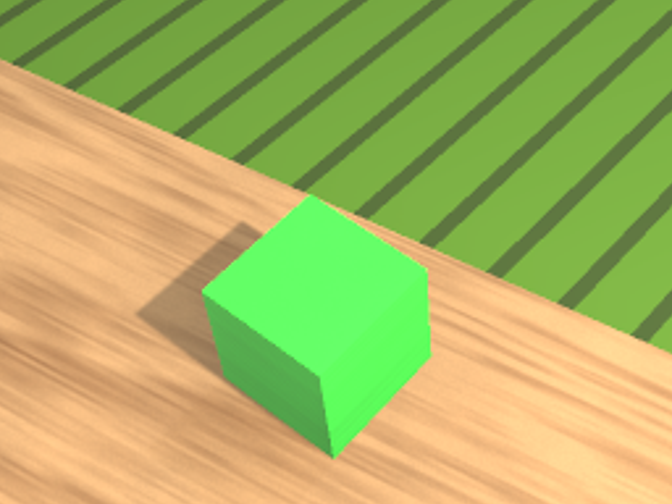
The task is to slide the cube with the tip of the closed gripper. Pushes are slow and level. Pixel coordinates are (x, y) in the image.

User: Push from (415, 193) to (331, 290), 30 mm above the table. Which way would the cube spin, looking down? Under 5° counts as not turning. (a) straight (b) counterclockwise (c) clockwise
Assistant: a
